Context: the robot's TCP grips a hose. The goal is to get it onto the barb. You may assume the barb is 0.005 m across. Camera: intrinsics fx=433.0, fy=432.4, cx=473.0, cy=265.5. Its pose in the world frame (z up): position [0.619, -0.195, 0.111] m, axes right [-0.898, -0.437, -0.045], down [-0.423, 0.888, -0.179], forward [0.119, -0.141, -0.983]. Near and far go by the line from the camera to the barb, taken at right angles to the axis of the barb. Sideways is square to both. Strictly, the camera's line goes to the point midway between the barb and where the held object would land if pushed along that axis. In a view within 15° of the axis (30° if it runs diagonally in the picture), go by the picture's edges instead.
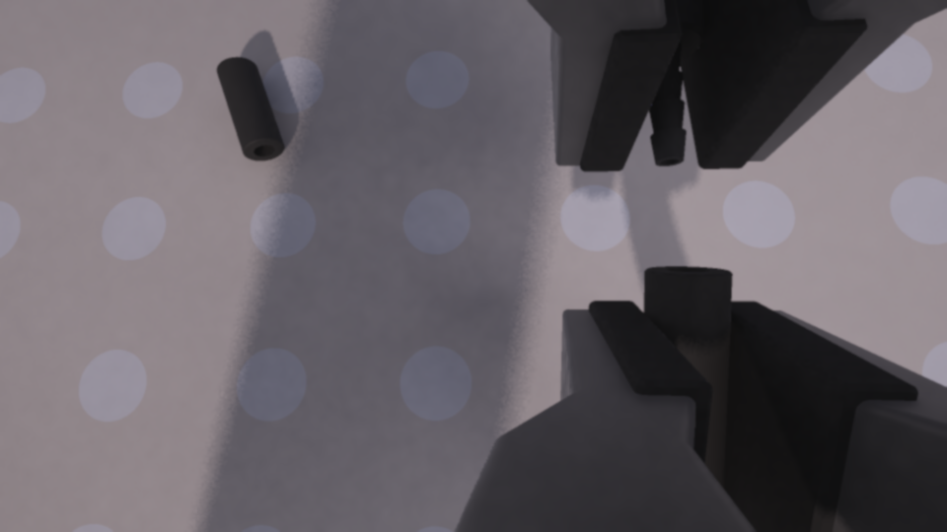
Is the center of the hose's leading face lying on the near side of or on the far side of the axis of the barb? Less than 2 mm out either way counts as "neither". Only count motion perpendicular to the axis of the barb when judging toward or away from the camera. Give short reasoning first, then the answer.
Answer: Leading end at x=686, y=269, barb at x=669, y=162
Gap along the axis ≈ 16.5 mm
Pushed straight on, it lands at x=680, y=151
Its miss has a component of 9.2 px to the near side
Scale that way ≈ 2.37 px/mm
Offset = 9.2 / 2.37 = 3.9 mm
Final answer: Near side

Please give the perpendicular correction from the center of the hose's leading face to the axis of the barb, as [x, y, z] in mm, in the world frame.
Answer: [0.0, -0.3, -4.2]

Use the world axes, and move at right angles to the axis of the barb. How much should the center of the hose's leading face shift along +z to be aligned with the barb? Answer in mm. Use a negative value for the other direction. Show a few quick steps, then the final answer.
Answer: Move right ≈ -1.5 mm, along [-0.84, -0.38, 0.39]
Move to the far side ≈ 3.9 mm, along [-0.33, -0.22, -0.92]
z: -1.5 × 0.39 + 3.9 × -0.92 = -4.2 mm
Final answer: -4.2

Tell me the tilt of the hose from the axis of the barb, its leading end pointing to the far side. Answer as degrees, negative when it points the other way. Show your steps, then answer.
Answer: If it were straight, the hose would be seen about 84° from end-on
It's seen about 96° from end-on
Its rear end leans 96 - 84 = 12° to the far side, so its leading end points to the near side
Final answer: -12

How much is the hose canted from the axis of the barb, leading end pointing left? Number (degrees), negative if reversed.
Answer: -4

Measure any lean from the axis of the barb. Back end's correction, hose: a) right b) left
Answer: a

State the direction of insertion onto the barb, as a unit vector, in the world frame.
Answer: [0.43, -0.90, 0.06]

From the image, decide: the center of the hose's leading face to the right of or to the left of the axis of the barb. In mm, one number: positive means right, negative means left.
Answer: +1.5

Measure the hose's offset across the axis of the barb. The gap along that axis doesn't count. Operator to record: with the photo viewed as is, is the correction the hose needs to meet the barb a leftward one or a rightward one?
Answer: Leftward

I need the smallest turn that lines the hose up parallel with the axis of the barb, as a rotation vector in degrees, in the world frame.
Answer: [12, 5, -1]

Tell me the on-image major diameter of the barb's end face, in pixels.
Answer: 29

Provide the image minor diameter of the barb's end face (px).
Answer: 9

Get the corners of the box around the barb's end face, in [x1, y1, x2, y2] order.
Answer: [655, 157, 683, 166]

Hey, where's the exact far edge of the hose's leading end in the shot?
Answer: x=686, y=266

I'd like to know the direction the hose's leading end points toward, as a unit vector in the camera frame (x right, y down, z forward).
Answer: [-0.02, -1.00, -0.10]

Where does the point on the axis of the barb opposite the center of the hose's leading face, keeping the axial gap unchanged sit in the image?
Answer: x=675, y=273

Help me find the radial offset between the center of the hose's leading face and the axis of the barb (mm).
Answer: 4.2
